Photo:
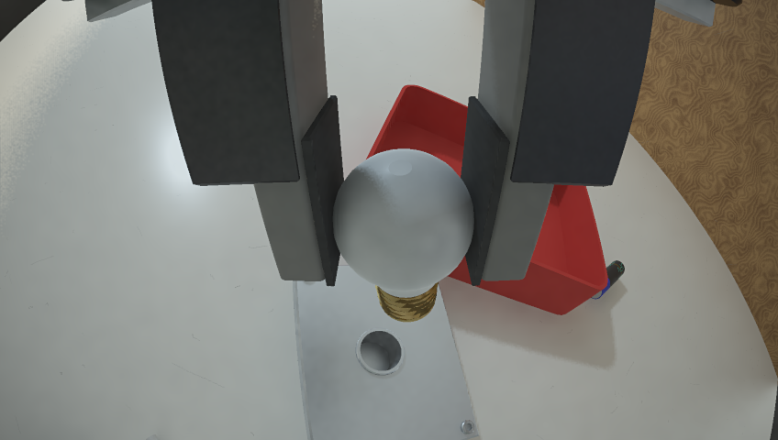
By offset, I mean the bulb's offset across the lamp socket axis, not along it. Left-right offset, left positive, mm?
4.9 mm
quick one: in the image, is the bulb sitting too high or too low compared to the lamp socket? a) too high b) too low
a
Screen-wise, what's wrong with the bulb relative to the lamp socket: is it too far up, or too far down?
It's too far up on the screen.
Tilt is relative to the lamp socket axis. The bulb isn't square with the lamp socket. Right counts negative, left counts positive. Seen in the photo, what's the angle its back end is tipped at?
21°
